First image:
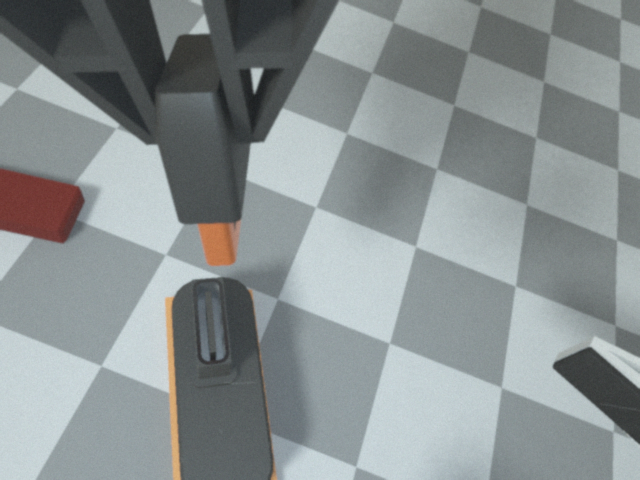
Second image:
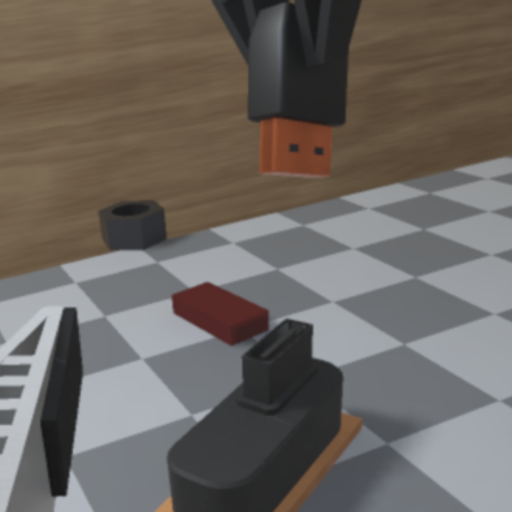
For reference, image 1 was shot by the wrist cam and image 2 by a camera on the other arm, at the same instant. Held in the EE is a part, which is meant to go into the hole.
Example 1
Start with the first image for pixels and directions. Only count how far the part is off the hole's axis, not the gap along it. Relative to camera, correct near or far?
Near
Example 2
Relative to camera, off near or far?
Far
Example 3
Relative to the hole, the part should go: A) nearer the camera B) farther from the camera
A
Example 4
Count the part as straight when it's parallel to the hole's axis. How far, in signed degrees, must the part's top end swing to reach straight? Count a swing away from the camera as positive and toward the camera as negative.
-17°
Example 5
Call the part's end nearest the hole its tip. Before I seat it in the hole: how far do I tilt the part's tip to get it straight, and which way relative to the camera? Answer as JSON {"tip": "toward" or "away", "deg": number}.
{"tip": "away", "deg": 17}
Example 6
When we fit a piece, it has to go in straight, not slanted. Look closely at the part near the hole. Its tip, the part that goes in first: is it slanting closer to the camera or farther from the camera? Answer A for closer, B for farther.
A
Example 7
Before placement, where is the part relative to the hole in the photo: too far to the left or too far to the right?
It's too far to the right.
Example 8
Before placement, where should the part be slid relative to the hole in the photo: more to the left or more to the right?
It should be slid more to the left.
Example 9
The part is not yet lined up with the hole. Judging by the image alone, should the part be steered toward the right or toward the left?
Toward the left
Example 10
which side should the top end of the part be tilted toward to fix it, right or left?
right
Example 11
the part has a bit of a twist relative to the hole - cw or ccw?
cw
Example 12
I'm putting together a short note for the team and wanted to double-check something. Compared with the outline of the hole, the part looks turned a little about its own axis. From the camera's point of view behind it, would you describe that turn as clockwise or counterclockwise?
Clockwise
